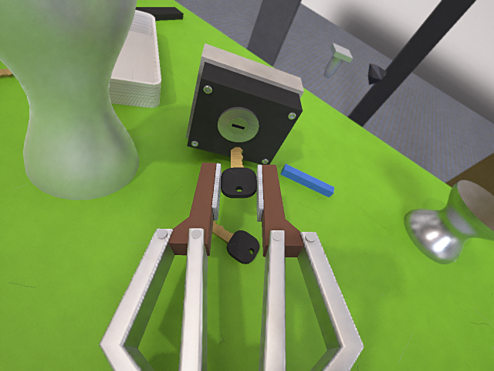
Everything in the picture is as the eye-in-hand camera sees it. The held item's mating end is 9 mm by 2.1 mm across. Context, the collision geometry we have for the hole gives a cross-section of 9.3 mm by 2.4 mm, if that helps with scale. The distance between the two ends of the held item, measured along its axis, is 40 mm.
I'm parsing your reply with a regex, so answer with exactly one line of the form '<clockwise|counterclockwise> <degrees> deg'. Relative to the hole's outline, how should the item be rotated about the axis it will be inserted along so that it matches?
clockwise 17 deg
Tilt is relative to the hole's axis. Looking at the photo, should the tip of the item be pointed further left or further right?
It should be pointed further right.
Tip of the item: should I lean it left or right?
Right.
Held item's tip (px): x=237, y=148
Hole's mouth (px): x=238, y=126
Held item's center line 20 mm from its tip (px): x=238, y=170
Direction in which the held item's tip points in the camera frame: [-0.05, -0.77, 0.64]
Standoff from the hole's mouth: 22 mm
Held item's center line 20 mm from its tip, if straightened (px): x=236, y=171
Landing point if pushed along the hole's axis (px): x=238, y=126
